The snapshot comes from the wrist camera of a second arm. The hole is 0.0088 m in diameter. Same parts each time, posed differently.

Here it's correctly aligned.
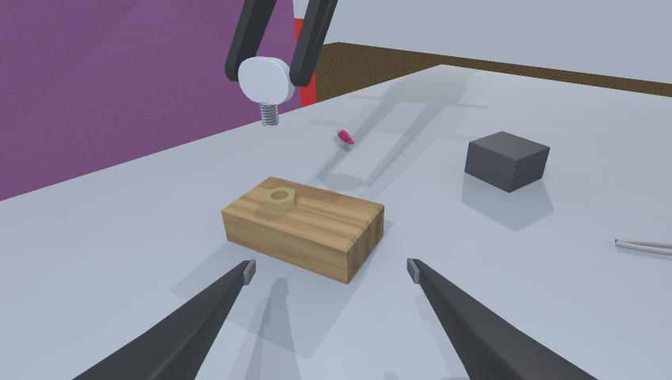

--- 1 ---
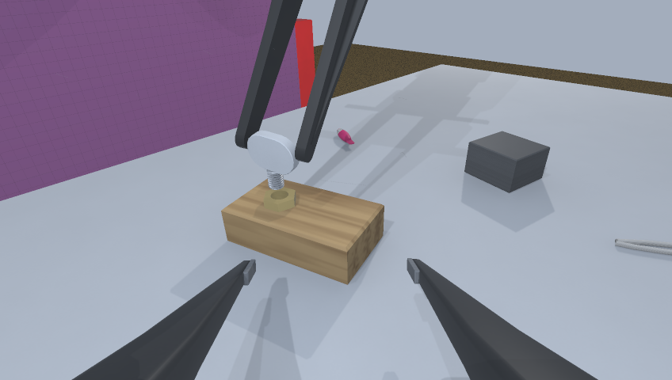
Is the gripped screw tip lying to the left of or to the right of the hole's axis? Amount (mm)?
1 mm left
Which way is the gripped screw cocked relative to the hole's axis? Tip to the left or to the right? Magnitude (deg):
0°
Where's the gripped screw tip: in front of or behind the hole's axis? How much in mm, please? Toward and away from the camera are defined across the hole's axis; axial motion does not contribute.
3 mm behind
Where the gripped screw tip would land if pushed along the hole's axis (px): [277, 192]
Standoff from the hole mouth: 4 mm

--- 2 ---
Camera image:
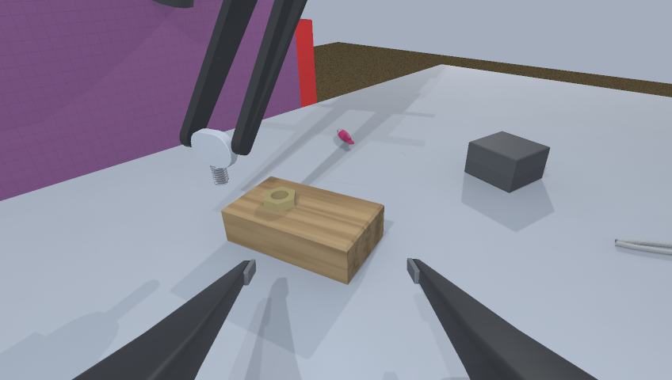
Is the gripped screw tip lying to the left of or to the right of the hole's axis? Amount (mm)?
27 mm left
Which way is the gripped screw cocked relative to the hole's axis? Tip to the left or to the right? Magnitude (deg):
2° right
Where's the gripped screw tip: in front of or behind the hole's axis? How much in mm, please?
20 mm behind
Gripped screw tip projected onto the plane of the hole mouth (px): [222, 184]
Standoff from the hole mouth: 2 mm

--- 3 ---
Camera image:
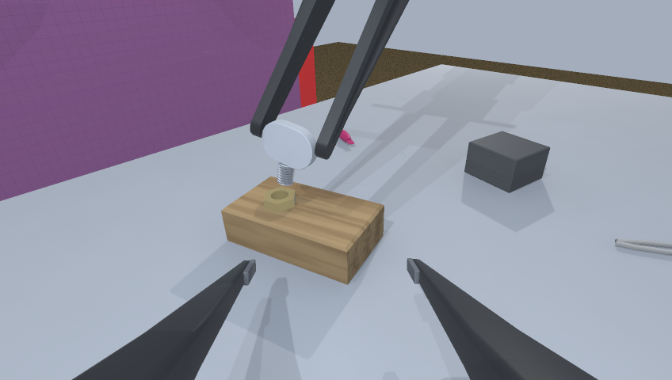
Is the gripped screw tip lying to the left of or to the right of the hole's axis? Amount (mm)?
4 mm right
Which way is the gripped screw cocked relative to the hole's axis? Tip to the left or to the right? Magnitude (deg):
10° left
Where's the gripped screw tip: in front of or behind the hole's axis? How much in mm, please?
9 mm in front
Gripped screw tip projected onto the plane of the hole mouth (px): [287, 203]
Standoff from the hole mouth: 12 mm

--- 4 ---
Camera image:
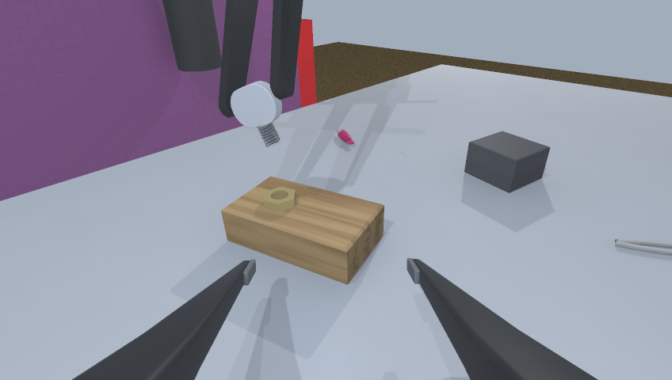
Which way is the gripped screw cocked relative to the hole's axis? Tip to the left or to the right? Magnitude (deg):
18° right
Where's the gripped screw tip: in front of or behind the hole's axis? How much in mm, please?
3 mm behind
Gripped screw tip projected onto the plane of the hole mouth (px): [279, 192]
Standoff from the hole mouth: 26 mm

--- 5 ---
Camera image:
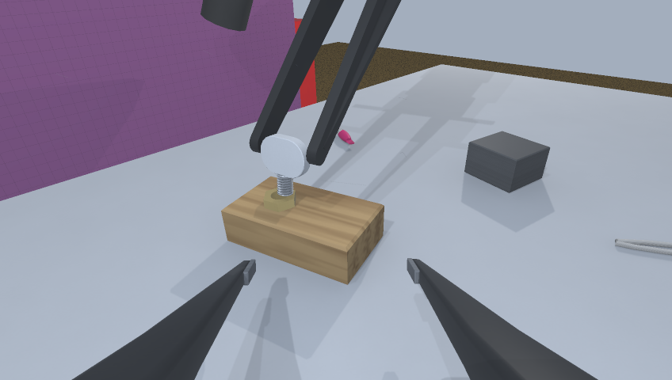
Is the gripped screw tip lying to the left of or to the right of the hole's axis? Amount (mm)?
3 mm right
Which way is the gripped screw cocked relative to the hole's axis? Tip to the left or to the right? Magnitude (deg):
5° left
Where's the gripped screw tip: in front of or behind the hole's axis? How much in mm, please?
3 mm in front
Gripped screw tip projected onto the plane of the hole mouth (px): [285, 197]
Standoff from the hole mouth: 2 mm
